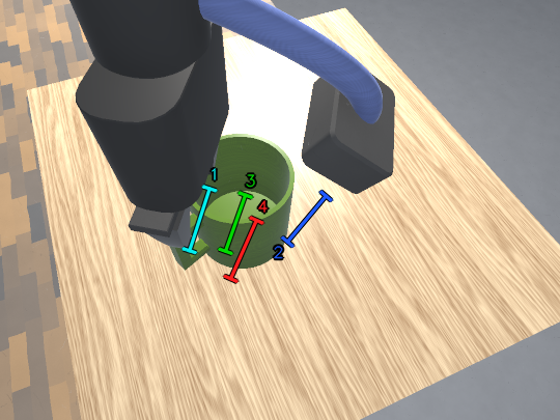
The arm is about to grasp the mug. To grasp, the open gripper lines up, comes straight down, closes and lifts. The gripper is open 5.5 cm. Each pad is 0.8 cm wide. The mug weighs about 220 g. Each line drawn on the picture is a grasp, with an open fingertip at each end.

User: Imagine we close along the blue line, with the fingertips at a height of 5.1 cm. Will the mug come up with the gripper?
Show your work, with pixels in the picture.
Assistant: Open fingertips: [287, 241] and [325, 196]
Way in: clear.
Between the pads: nothing. They close 0.9 cm to the side of it.
Answer: No.
